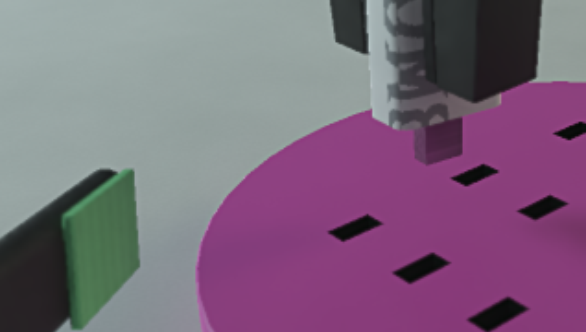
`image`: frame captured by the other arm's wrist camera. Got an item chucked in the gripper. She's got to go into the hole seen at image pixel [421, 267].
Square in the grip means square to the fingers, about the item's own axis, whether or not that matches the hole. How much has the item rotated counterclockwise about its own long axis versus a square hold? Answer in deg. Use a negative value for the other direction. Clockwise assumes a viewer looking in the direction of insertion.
-6

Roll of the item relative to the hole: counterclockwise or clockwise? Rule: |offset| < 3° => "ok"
Clockwise

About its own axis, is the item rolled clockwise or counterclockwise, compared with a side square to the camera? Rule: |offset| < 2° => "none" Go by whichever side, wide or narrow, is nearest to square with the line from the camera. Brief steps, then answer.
Across its leading end, its midline runs from (420, 162) to (456, 151)
Square to the camera, that would run from (416, 157) to (460, 156)
So it's rolled about 34° counterclockwise
So: Counterclockwise

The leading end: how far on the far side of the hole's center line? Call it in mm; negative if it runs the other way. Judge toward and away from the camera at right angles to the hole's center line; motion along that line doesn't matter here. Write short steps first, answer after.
Leading end at (438, 157), hole at (421, 267)
Gap along the axis ≈ 8.9 mm
Pushed straight in, it lands at (440, 208)
Its miss has a component of 58.5 px farther from the camera
Scale that way ≈ 3.46 px/mm
Offset = 58.5 / 3.46 = 16.9 mm
So: 16.9

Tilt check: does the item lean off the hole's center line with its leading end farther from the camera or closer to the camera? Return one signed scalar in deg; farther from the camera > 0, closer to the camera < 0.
-3

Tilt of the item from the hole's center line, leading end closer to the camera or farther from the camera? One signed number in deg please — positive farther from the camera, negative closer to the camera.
-3
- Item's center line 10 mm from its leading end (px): (437, 95)
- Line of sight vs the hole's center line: 58°
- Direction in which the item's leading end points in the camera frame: [0.01, 0.95, 0.33]
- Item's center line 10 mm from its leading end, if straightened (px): (436, 97)
